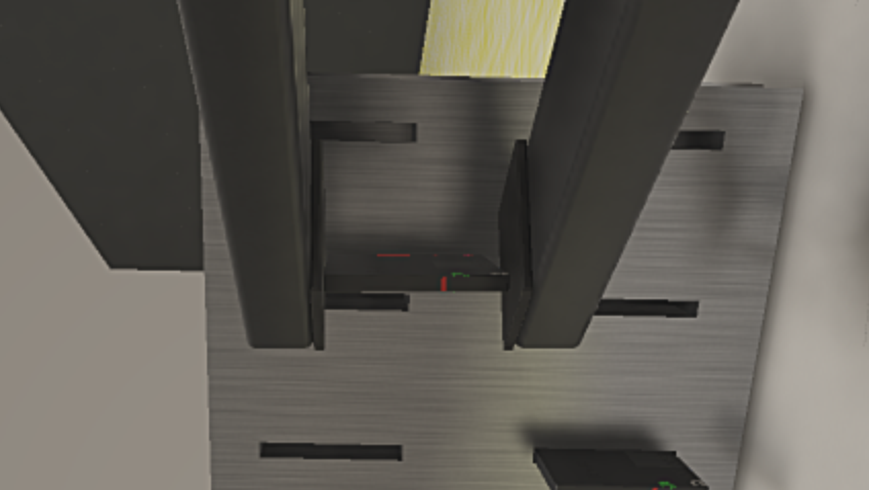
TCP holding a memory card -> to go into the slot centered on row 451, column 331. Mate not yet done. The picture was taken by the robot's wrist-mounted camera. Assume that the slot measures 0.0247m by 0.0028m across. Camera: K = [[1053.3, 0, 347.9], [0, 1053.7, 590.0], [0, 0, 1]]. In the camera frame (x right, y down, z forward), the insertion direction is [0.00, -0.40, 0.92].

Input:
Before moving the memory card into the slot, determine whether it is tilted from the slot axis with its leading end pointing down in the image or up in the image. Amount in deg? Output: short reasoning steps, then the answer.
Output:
Leading end at (404,260)
30 mm back along its center line: (415,282)
If it were straight, that would be at (415,287)
The difference has a component of 5.3 px up in the image
At about 7.88 px/mm, that's 5.3 / 7.88 = 0.7 mm
Its back end leans asin(0.7 / 30) = 1° that way, so its leading end points down in the image
Answer: 1° down
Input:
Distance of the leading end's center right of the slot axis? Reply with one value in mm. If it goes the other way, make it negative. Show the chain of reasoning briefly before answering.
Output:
Leading end at (404,260), slot at (331,451)
Gap along the axis ≈ 3.5 mm
Pushed straight in, it lands at (403,258)
Its miss has a component of 70.6 px right
Scale that way ≈ 6.01 px/mm
Offset = 70.6 / 6.01 = 11.7 mm
Answer: 11.7
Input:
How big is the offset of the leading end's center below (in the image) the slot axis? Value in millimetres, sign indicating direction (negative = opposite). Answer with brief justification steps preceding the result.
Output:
Leading end at (404,260), slot at (331,451)
Gap along the axis ≈ 3.5 mm
Pushed straight in, it lands at (403,258)
Its miss has a component of 192.9 px up in the image
Scale that way ≈ 6.04 px/mm
Offset = 192.9 / 6.04 = 31.9 mm
Answer: -31.9
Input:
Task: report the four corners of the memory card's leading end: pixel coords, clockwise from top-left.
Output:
(327,253), (480,253), (480,267), (327,267)
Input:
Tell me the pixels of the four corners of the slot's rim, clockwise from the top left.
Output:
(259,442), (403,445), (402,460), (259,457)
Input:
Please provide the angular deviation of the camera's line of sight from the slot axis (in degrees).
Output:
16
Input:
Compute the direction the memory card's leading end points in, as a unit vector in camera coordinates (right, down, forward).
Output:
[0.00, -0.38, 0.92]
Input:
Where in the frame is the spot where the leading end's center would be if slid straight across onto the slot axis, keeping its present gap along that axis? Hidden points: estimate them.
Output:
(330,457)
